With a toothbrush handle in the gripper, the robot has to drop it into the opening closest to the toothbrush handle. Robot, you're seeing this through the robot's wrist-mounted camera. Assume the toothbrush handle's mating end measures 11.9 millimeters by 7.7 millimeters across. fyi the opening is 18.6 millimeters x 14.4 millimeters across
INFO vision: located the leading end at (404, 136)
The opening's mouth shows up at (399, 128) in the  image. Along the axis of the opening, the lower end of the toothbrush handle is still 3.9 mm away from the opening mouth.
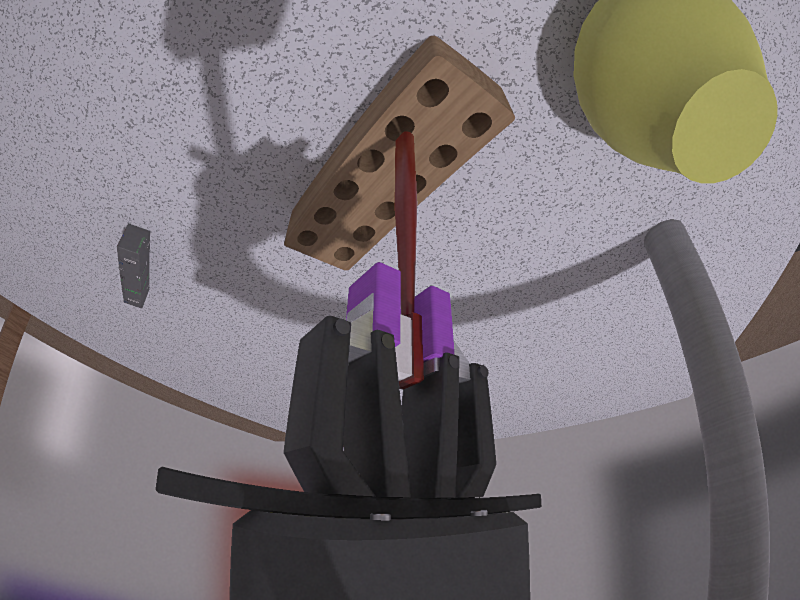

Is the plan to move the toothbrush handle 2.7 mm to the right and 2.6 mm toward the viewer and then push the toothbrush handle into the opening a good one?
Not yet. That move goes the wrong way. Move the toothbrush handle 2.7 mm to the left and 2.6 mm toward the viewer. Then guide it straight in.
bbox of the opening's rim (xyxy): [384, 115, 414, 141]
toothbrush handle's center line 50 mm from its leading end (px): (405, 193)
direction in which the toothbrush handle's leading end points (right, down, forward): [0.00, -0.85, 0.53]
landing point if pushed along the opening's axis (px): (404, 132)
